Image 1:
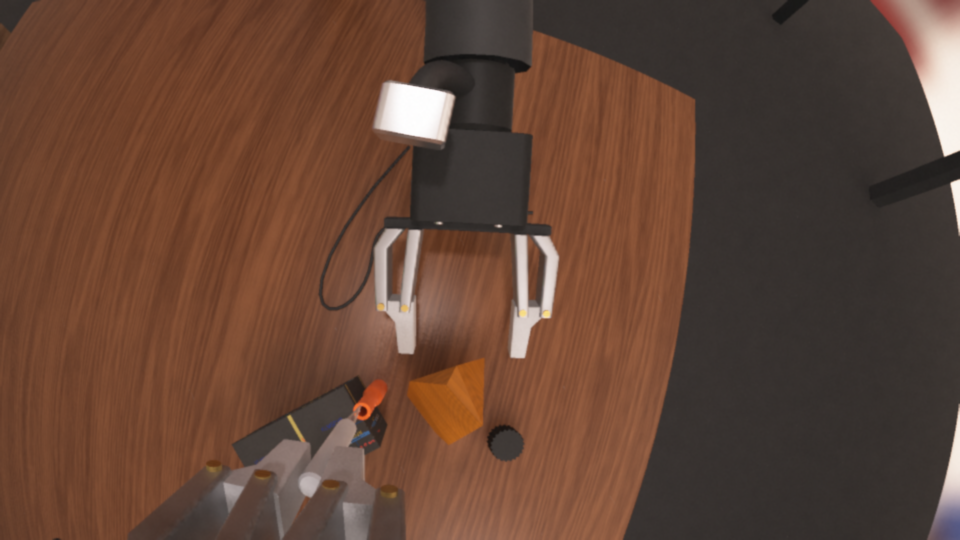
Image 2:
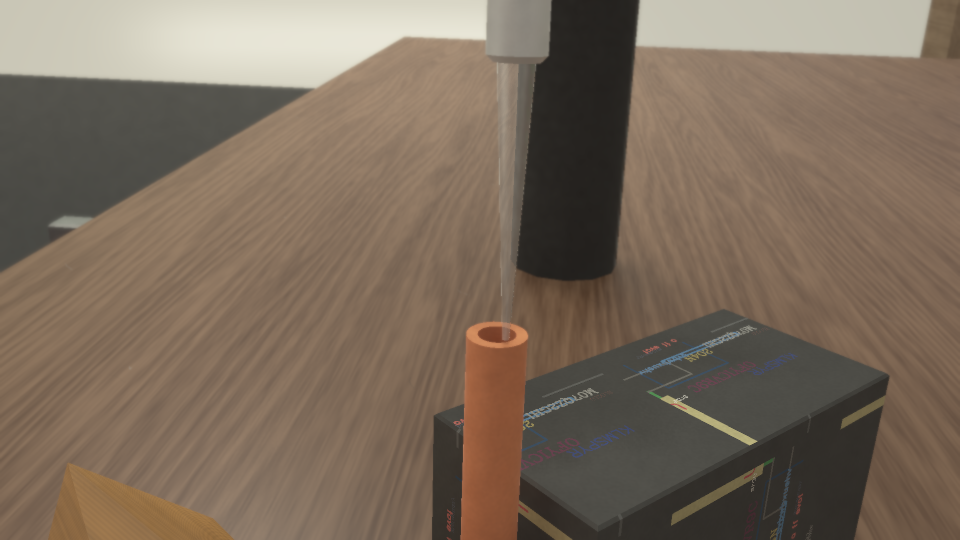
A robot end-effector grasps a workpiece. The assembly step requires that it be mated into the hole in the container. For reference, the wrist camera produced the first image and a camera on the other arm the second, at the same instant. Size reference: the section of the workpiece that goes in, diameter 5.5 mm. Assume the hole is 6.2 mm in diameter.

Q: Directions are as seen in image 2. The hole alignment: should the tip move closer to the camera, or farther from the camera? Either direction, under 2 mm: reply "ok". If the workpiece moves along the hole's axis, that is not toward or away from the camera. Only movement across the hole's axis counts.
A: farther
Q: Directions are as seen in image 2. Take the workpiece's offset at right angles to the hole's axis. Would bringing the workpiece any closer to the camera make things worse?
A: Yes
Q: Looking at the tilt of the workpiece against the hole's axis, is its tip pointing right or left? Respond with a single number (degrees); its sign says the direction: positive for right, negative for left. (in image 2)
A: +0.3
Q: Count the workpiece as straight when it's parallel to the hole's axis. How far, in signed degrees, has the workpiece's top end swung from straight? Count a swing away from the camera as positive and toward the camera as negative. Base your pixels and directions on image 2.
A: +3.5°
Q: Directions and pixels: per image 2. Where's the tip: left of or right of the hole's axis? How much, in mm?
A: 1.4 mm right
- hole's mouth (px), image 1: [362, 411]
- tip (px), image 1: [360, 405]
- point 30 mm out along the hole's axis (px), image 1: [353, 423]
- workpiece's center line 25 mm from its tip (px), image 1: [353, 417]
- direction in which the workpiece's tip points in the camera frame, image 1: [-0.15, 0.10, 0.98]
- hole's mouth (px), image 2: [497, 334]
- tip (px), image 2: [505, 339]
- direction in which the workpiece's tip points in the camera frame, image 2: [-0.03, 0.96, 0.29]
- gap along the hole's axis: 0.7 mm
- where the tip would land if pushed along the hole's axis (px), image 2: [505, 343]
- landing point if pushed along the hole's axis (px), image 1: [360, 405]
